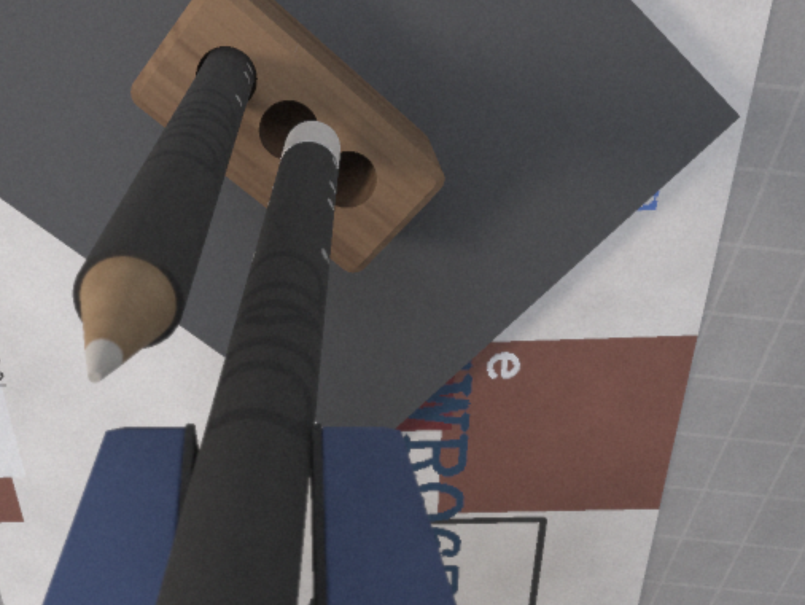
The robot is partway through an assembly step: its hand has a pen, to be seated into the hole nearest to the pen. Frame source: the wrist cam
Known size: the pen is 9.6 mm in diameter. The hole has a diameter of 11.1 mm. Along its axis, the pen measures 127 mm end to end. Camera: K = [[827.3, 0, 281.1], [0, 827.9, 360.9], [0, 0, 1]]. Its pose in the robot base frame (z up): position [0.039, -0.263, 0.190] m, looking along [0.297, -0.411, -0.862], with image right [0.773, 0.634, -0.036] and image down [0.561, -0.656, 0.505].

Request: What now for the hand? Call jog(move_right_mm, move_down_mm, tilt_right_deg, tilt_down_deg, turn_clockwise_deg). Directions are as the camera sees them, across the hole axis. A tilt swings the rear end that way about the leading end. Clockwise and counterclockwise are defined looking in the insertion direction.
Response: jog(-4.5, 0.0, 3, -1, 0)

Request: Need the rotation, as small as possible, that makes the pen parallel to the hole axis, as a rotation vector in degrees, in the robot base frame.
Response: [-3, 1, 0]

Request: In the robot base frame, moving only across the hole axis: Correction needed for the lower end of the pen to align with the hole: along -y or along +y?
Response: -y

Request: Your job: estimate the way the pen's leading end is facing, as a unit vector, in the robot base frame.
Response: [0.03, 0.05, -1.00]

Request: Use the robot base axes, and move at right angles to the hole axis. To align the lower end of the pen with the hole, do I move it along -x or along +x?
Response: -x

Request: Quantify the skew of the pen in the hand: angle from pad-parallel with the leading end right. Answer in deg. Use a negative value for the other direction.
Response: +5

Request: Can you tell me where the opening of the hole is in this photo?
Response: [288, 130]

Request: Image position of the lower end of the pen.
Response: [312, 146]

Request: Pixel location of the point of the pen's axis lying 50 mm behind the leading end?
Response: [289, 271]

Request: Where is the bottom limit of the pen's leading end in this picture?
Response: [312, 167]

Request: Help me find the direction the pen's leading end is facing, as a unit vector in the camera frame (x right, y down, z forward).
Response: [0.09, -0.52, 0.85]

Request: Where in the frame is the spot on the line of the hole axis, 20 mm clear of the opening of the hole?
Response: [285, 163]

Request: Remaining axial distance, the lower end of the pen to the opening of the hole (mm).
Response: Unclear when looking along the axis: probably 4 to 21 mm. A side view would help.

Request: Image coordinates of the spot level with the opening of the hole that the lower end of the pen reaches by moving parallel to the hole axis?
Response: [313, 130]
